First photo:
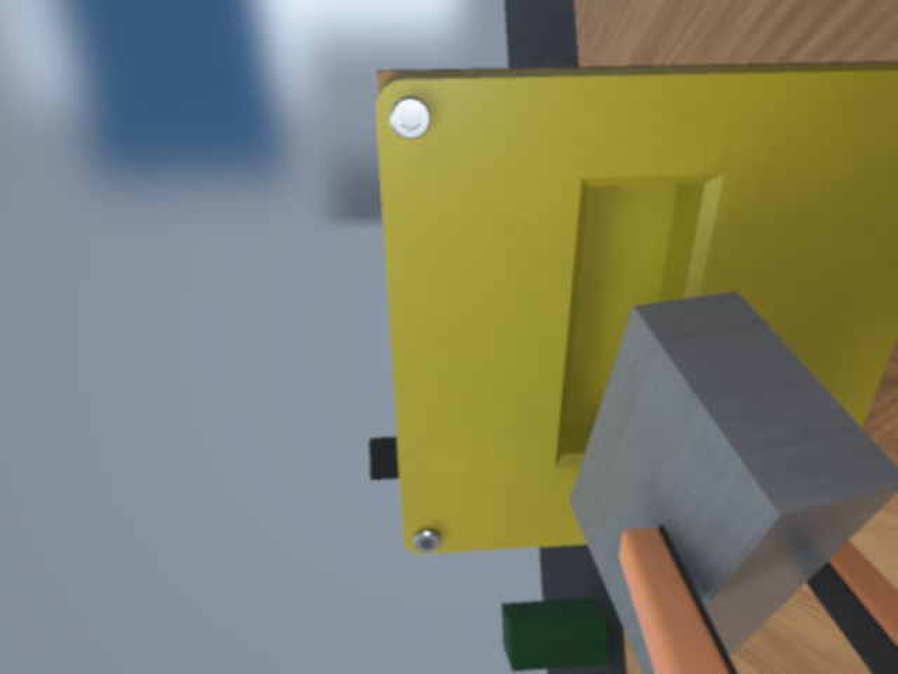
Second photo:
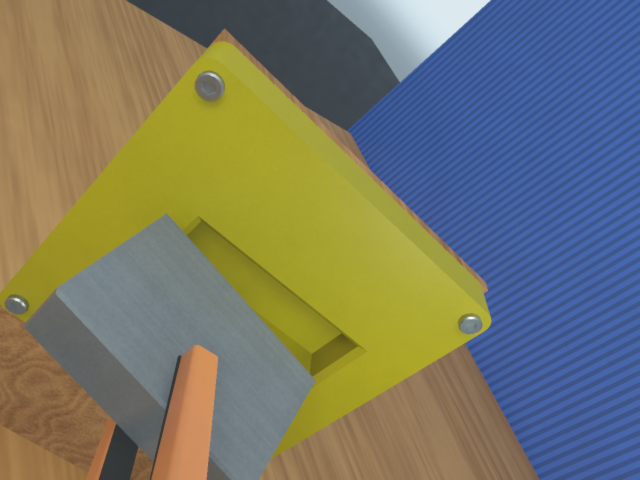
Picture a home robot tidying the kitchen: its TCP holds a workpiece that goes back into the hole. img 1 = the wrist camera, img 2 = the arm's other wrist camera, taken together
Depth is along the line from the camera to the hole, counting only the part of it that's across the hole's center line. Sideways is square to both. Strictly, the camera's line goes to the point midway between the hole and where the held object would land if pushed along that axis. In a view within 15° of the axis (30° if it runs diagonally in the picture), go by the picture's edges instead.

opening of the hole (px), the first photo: x=629, y=338
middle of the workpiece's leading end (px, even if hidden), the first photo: x=638, y=409
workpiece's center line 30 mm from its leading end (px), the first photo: x=726, y=556
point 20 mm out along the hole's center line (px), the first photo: x=669, y=395
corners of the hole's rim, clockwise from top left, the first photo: x=592, y=189, x=710, y=185, x=658, y=455, x=564, y=460
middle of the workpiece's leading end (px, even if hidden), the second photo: x=223, y=312
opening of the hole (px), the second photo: x=259, y=311
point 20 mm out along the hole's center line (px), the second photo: x=247, y=363
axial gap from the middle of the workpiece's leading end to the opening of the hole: 9.1 mm
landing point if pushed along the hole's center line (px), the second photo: x=230, y=290
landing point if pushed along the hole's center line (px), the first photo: x=622, y=384
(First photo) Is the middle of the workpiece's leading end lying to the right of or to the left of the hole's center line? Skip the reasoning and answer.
left
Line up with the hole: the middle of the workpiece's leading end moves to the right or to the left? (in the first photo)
right
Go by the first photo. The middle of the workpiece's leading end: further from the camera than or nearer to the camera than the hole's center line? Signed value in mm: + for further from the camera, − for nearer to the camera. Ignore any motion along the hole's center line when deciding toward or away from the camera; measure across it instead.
8.7
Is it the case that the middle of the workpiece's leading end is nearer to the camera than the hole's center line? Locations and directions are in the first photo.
no
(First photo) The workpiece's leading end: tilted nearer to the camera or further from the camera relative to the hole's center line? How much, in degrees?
nearer, 19°
